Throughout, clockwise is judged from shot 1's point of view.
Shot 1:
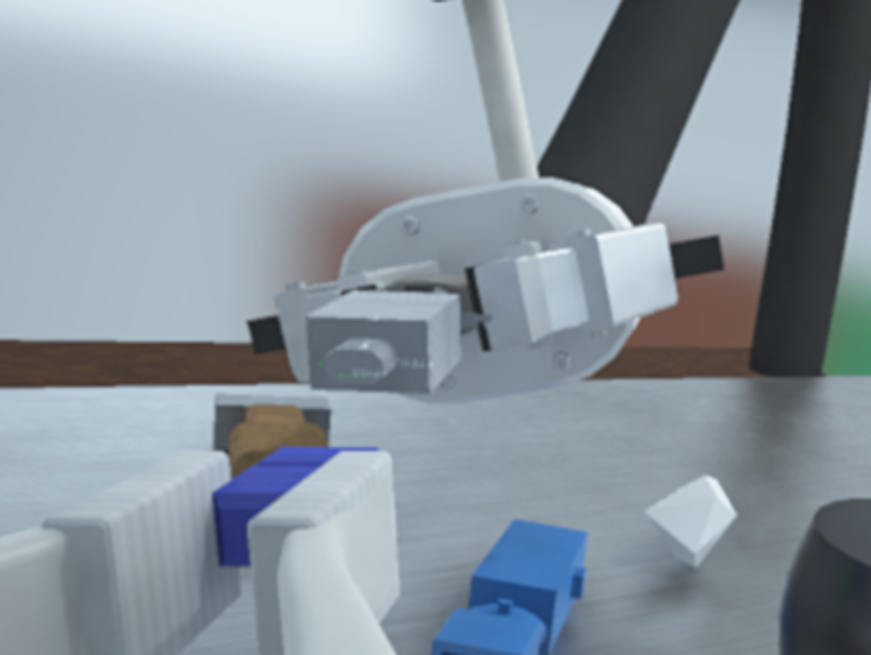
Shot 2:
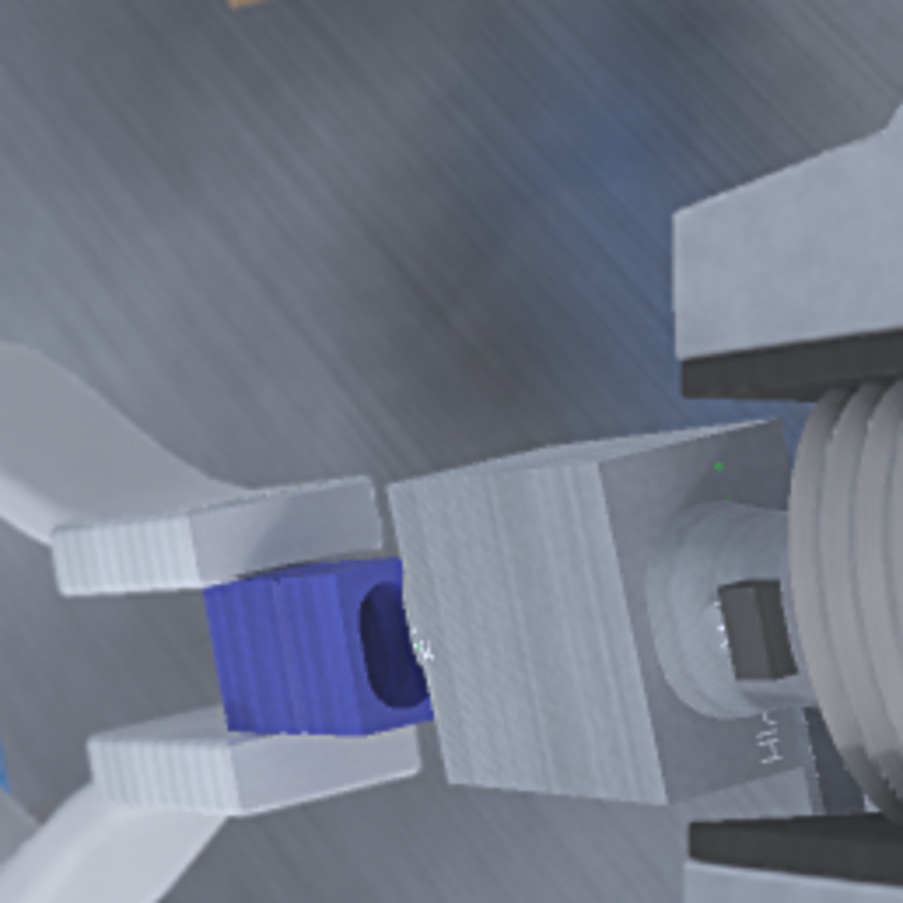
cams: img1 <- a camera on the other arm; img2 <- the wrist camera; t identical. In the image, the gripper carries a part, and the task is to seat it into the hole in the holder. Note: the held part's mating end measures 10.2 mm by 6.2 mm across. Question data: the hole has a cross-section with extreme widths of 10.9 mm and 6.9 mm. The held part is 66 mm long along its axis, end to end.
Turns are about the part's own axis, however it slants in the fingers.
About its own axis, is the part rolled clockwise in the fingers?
Yes

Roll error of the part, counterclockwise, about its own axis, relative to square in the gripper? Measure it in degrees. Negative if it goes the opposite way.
-12.3
